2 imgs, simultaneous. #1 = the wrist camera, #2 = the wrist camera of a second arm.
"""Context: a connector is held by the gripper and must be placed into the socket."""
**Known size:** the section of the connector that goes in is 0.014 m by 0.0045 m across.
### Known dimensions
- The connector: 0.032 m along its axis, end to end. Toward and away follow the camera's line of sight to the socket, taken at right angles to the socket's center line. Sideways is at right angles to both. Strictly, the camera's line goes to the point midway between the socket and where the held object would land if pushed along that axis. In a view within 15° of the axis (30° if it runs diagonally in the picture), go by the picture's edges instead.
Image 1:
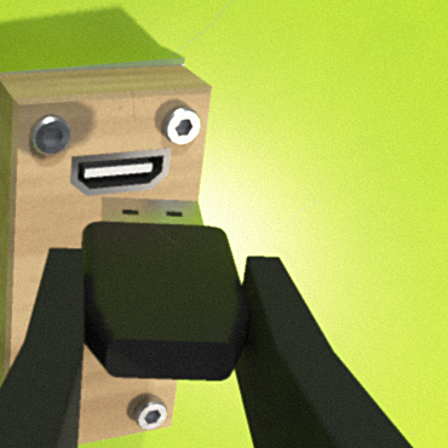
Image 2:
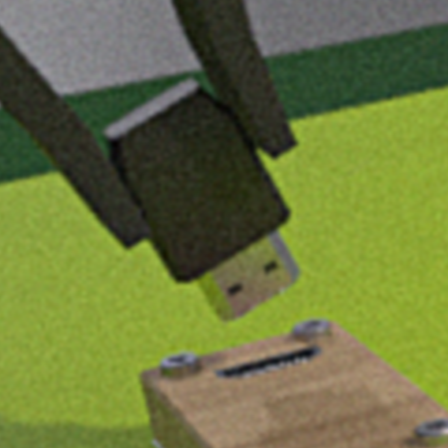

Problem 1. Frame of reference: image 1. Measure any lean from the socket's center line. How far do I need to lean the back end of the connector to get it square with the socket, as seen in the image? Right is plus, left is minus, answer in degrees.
16°
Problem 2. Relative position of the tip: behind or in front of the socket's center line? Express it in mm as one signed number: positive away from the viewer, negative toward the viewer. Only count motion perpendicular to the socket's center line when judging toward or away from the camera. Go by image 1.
1.3
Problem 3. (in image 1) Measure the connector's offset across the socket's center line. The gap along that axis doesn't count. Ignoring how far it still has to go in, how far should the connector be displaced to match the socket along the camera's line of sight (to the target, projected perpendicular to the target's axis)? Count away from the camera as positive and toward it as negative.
-1.3 mm
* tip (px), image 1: (148, 211)
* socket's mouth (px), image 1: (120, 172)
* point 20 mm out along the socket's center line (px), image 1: (173, 234)
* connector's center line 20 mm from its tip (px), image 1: (160, 293)
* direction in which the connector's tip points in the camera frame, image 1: [-0.01, -0.40, 0.92]
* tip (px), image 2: (261, 297)
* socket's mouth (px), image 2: (270, 363)
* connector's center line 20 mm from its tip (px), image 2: (195, 183)
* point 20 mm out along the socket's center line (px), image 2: (243, 235)
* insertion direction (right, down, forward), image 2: [0.12, 0.89, 0.43]
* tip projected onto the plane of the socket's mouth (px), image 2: (275, 365)
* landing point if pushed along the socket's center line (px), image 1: (122, 180)
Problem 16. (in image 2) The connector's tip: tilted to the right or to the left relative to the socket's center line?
right
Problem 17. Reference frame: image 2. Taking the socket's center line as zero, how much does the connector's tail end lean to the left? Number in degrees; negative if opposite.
17
